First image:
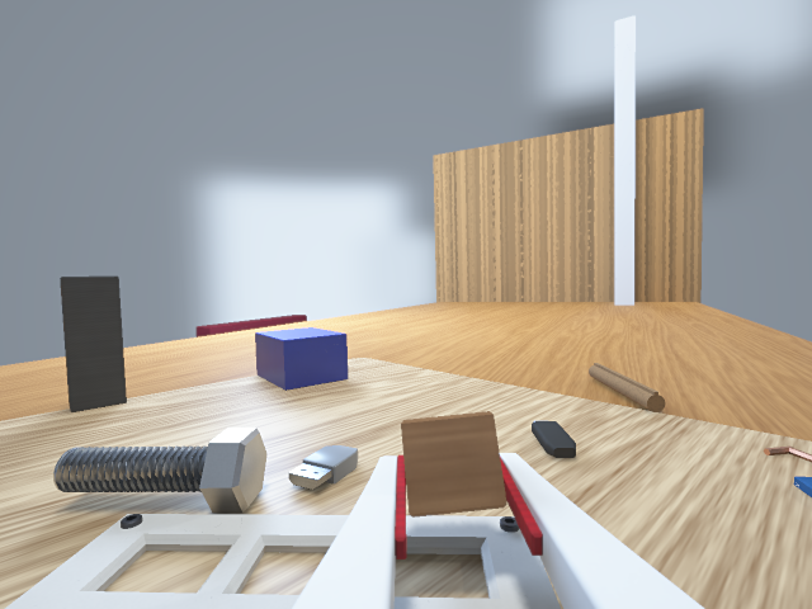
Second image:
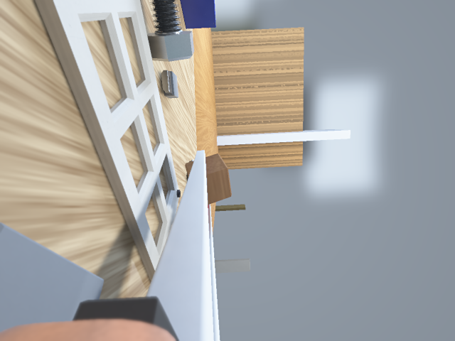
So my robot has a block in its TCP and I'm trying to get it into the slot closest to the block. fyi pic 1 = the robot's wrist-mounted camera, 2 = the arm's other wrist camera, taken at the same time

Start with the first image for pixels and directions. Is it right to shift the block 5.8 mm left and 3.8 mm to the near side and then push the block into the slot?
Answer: No. Swing the block's tail end 6° right and 18° to the near side, pivoting on its leading end. Roll it 3° clockwise, as seen from its tail end. Then make that move, and push it straight in.
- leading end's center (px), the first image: (455, 506)
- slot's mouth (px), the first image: (434, 563)
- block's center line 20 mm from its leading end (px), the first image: (445, 428)
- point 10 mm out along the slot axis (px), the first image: (433, 526)
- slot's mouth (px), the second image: (167, 183)
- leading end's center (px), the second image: (191, 186)
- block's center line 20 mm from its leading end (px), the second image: (220, 176)
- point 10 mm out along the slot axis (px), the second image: (184, 182)
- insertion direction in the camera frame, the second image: [-1.00, 0.05, -0.01]
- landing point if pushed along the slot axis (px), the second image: (170, 187)
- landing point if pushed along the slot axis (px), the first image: (456, 554)
